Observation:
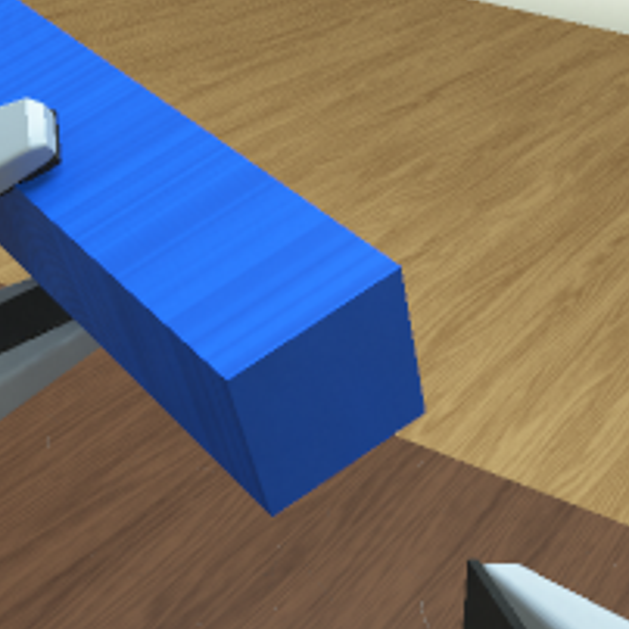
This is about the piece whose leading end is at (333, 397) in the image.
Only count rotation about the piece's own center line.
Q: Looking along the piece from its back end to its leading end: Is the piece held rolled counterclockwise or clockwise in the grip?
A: counterclockwise

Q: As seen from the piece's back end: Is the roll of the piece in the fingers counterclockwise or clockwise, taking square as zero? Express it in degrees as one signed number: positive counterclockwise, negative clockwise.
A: 24.0

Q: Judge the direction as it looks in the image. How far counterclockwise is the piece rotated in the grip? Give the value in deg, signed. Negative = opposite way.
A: -24.0
